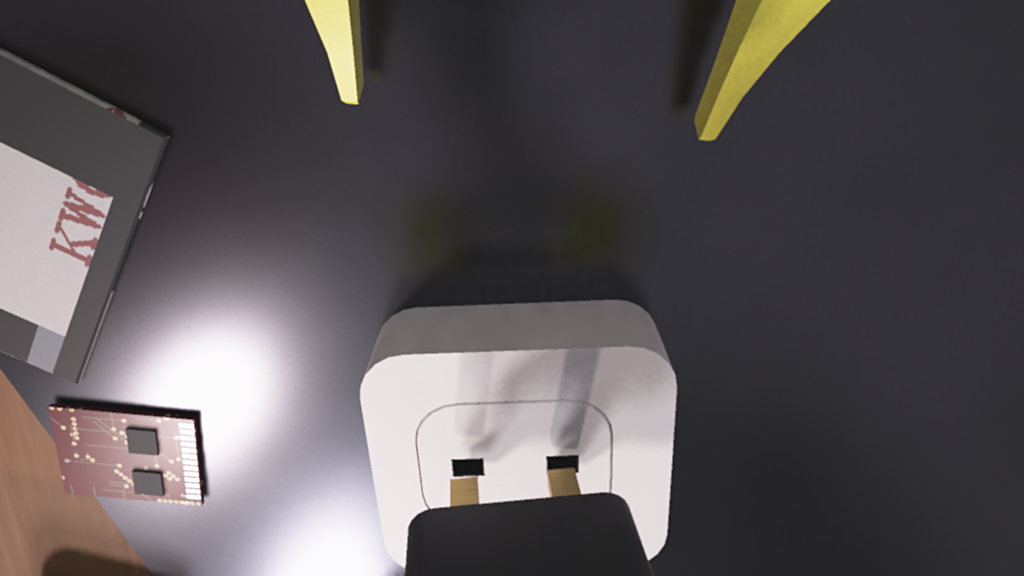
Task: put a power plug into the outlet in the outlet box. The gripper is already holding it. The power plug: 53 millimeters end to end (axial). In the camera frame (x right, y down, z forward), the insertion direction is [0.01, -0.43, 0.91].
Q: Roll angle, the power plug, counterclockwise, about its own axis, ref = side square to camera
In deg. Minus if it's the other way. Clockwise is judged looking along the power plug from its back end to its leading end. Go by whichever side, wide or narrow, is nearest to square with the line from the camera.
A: -4
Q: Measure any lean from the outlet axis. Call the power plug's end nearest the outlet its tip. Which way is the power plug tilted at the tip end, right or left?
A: Left
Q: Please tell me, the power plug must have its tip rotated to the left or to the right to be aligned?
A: To the right.
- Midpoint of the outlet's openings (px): x=515, y=466
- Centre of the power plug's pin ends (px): x=512, y=479
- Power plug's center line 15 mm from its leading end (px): x=519, y=526
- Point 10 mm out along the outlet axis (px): x=515, y=495
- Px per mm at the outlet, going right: 4.3
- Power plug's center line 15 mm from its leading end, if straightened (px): x=512, y=527
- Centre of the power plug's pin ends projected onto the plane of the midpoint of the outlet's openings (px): x=512, y=467
